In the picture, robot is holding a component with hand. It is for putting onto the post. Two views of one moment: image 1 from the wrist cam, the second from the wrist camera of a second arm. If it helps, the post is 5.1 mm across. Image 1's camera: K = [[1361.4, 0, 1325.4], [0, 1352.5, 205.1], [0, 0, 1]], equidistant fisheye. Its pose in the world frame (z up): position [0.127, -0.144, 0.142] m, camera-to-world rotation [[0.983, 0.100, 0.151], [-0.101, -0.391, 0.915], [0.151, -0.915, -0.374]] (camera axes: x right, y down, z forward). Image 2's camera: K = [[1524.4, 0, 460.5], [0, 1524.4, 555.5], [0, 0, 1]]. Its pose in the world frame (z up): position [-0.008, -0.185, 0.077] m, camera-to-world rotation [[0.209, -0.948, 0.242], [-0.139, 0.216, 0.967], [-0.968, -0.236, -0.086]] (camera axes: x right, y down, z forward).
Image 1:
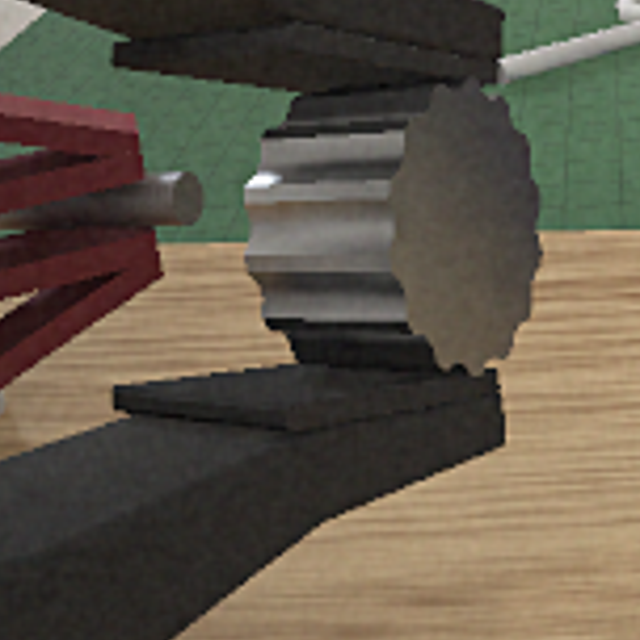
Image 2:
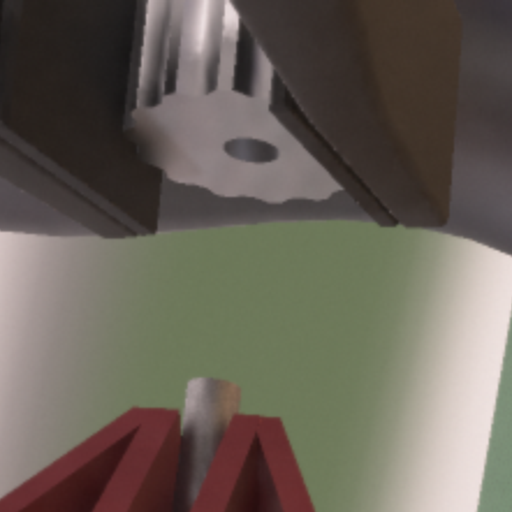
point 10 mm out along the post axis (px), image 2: [226, 288]
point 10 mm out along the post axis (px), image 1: [262, 196]
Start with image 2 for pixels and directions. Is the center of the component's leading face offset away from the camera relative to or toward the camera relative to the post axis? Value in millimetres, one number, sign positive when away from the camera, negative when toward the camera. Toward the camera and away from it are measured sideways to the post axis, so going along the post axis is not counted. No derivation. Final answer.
-6
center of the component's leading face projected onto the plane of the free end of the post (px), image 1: [157, 234]
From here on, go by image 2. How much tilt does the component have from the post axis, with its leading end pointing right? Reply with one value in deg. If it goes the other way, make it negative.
1
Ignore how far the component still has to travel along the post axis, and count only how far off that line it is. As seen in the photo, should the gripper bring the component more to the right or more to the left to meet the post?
It should bring it more to the left.
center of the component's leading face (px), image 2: [251, 150]
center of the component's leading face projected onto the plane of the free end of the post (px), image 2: [225, 368]
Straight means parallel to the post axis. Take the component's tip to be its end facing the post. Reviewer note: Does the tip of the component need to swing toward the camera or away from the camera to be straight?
The tip needs to swing 3° toward the camera.
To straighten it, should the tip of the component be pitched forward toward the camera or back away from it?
The tip should be pitched forward toward the camera.
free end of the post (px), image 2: [214, 387]
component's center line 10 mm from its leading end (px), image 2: [260, 53]
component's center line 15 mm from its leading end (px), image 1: [468, 226]
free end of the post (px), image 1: [188, 198]
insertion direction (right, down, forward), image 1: [-0.99, 0.02, -0.10]
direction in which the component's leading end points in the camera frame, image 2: [-0.06, 0.98, -0.18]
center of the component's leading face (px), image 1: [331, 230]
